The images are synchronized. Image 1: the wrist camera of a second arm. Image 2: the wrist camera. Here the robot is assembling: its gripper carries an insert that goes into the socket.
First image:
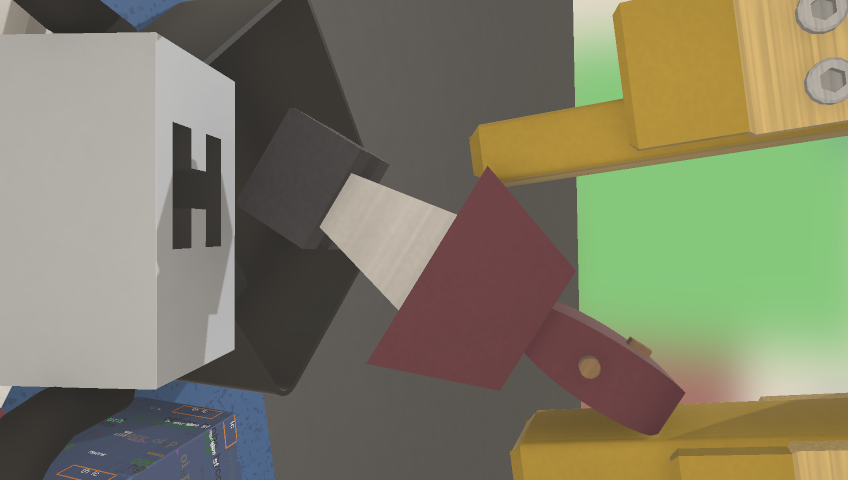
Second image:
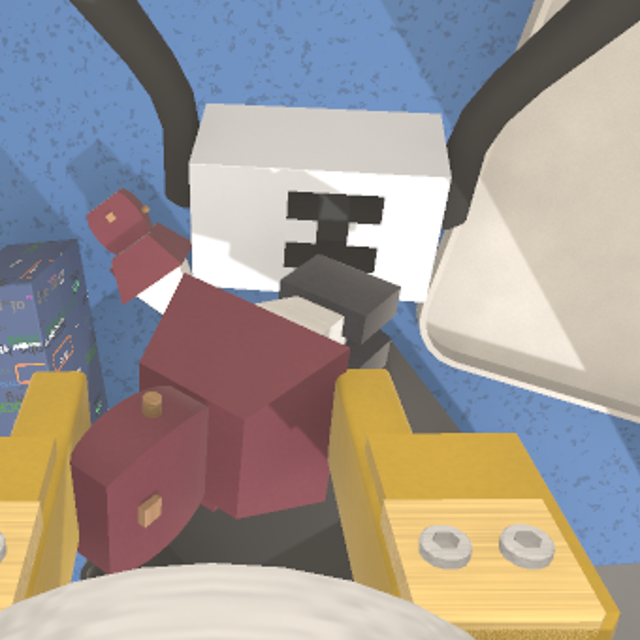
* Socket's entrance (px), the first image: (198, 189)
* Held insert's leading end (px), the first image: (284, 162)
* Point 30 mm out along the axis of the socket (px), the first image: (397, 190)
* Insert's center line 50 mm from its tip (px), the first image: (550, 331)
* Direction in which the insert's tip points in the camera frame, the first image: [-0.83, -0.53, 0.18]
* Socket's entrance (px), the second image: (332, 233)
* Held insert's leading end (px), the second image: (354, 308)
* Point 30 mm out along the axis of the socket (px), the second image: (328, 340)
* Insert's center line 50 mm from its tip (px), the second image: (179, 448)
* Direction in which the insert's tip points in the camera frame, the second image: [0.63, -0.42, 0.65]
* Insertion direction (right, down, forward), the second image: [0.14, -0.65, 0.74]
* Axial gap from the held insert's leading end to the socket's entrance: 10.4 mm
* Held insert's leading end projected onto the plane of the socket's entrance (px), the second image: (354, 273)
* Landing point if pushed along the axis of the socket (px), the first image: (222, 162)
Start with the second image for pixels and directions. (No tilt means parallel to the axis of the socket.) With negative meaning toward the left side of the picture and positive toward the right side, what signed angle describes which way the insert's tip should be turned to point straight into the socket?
-30°
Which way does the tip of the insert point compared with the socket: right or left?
Right
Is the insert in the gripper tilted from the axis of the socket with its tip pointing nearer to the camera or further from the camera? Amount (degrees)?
Further, 11°
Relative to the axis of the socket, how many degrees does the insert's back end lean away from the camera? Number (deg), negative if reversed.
-11
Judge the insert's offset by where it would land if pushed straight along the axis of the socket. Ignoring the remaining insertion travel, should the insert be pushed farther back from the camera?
No.
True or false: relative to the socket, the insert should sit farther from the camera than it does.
False
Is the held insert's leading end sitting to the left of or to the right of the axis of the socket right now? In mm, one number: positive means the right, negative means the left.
4.3
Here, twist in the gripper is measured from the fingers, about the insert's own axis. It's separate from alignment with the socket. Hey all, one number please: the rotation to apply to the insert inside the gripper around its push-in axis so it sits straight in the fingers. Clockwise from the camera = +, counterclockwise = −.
-3°
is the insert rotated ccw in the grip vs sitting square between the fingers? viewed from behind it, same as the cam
no
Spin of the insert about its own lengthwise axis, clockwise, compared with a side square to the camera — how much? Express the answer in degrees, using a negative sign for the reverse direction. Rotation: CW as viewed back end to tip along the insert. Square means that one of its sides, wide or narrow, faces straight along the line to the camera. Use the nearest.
-34
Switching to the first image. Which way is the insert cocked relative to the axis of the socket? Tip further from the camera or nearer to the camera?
Further
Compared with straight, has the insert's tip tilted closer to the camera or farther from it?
Farther from the camera.
